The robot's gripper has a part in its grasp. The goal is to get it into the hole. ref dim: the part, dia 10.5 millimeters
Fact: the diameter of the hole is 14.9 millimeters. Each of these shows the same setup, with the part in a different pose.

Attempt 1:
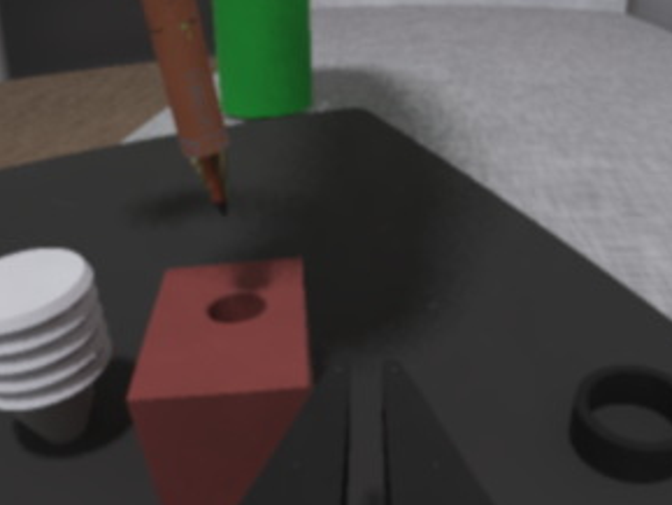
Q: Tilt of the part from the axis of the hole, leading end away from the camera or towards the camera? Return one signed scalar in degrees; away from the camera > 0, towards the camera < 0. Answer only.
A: 3
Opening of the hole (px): (236, 305)
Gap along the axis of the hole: 24.7 mm

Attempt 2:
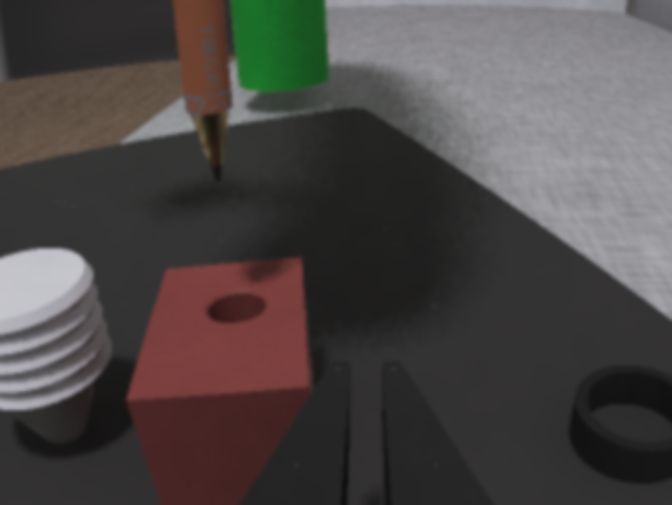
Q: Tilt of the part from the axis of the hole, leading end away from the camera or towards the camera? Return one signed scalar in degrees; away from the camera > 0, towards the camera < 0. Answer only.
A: 0
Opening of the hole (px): (236, 305)
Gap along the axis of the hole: 32.7 mm

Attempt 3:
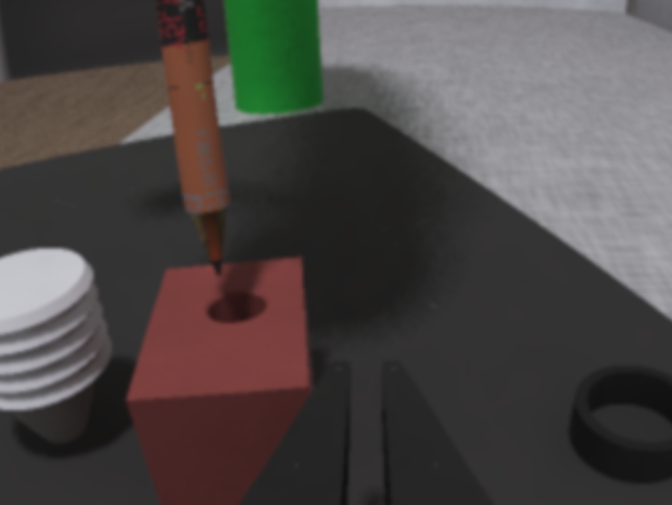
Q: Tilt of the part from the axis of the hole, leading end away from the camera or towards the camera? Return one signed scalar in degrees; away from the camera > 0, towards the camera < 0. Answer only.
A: -8
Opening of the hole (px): (236, 305)
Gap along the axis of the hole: 9.6 mm

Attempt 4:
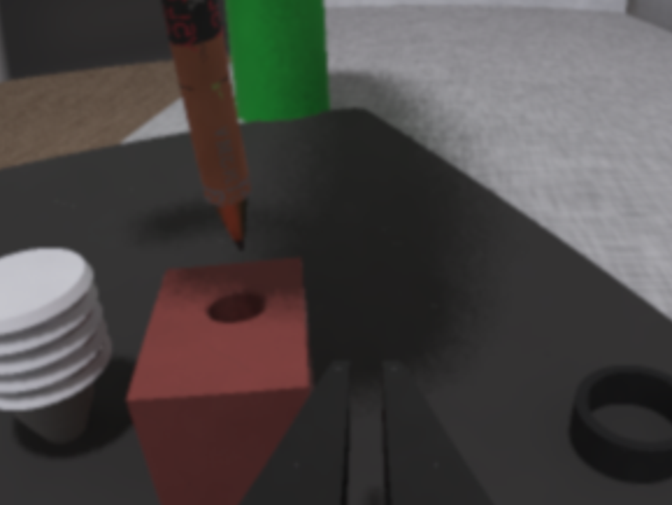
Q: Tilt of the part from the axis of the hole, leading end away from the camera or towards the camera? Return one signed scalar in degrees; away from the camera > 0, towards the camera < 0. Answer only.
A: 13
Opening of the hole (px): (236, 305)
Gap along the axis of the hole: 14.5 mm

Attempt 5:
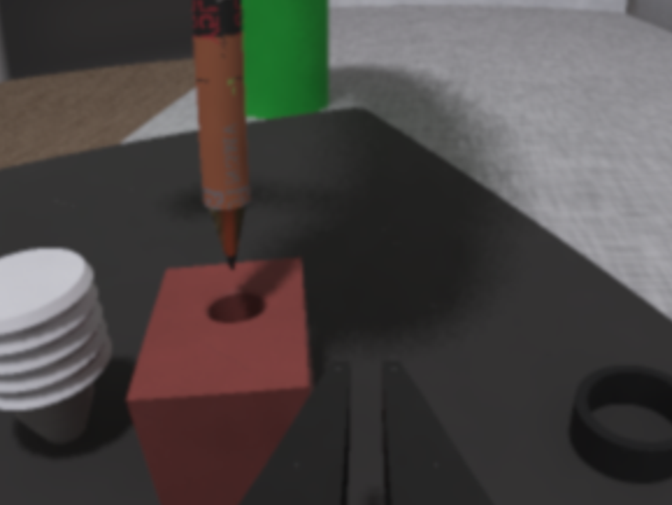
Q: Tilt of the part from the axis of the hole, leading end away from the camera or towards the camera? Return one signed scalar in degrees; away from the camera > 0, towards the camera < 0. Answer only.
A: -2
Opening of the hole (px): (236, 305)
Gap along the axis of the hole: 11.3 mm

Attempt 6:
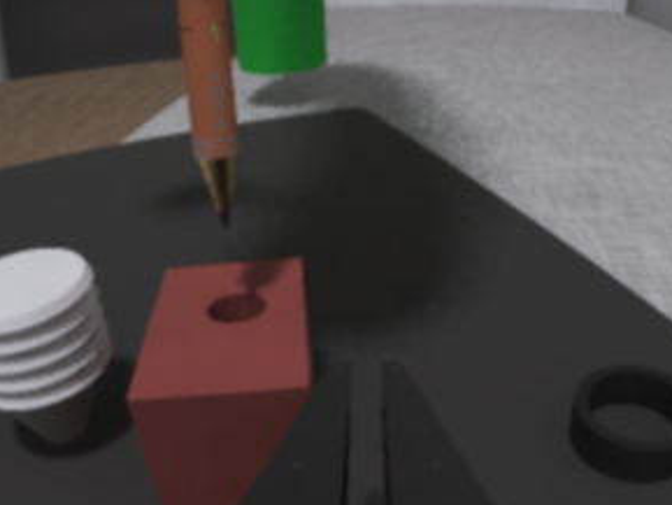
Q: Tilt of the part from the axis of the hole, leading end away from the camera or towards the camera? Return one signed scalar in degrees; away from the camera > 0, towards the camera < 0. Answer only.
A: -7
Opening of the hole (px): (236, 305)
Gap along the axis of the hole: 22.1 mm

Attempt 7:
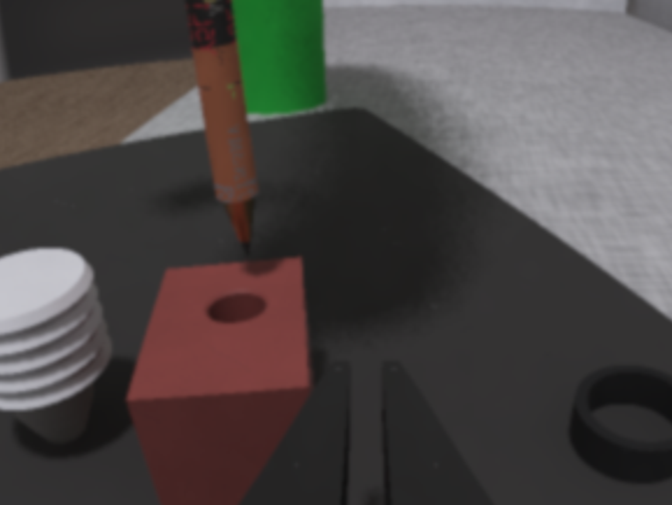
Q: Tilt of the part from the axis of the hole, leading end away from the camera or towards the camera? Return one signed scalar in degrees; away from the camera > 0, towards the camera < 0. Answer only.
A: 1
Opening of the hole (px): (236, 305)
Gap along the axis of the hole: 7.7 mm

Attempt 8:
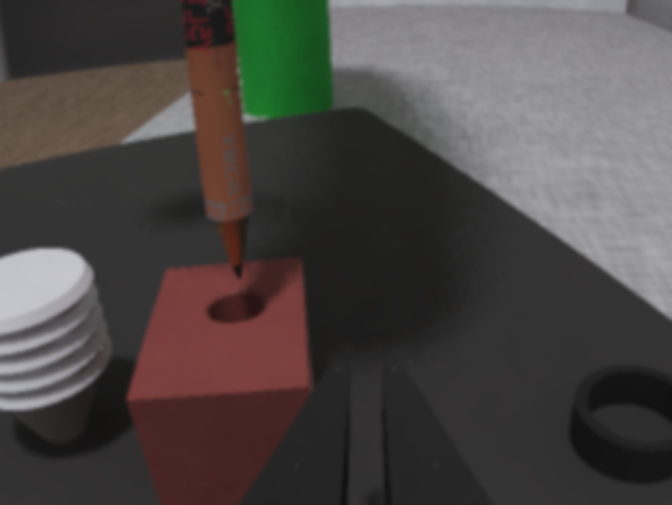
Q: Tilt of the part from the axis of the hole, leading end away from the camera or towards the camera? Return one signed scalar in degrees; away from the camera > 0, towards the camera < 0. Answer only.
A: 0
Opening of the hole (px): (236, 305)
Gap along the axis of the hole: 9.6 mm
